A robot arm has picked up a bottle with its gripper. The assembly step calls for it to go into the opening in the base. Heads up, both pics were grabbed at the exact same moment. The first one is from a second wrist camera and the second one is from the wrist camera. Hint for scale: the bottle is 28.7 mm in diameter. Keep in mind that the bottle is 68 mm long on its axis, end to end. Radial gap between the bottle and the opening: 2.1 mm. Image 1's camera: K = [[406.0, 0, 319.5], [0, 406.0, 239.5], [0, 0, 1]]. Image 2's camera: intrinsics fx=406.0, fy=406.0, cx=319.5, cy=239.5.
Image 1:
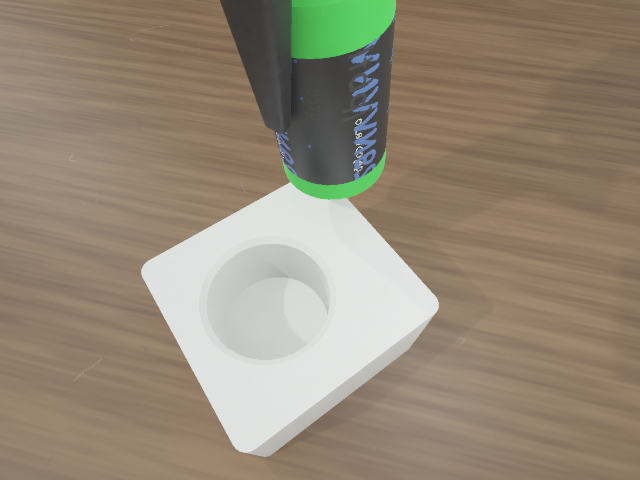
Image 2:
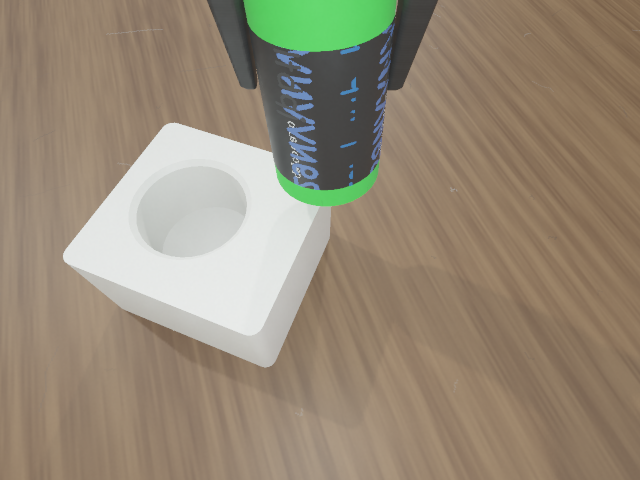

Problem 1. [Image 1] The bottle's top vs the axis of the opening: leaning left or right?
left
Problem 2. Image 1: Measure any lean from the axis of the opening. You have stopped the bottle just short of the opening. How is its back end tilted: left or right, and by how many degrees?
Left, 5.4°
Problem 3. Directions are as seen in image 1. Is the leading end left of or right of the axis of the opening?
right
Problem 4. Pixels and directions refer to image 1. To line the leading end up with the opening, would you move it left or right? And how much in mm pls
left, 21 mm
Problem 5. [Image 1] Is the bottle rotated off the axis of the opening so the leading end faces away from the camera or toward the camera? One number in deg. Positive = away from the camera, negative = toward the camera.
-0.7
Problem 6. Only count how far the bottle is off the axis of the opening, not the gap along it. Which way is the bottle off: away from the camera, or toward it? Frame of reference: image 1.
away
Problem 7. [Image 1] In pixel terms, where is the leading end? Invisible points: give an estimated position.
[334, 162]
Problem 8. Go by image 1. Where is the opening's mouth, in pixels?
[268, 295]
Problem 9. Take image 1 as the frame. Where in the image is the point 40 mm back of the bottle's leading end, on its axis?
[322, 33]
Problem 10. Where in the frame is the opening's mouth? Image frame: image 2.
[190, 205]
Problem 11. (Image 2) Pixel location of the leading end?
[327, 171]
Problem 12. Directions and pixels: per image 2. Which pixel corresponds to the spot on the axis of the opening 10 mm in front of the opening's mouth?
[180, 185]
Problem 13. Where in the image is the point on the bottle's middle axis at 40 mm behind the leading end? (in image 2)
[321, 33]
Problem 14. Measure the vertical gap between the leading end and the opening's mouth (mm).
10 mm
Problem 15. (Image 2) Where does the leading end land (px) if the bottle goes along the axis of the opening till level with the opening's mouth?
[326, 191]
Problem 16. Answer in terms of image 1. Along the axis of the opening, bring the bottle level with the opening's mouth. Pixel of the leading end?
[333, 183]
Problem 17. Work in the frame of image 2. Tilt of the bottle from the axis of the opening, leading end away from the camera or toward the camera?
toward
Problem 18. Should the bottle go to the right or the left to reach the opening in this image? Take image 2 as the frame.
The left
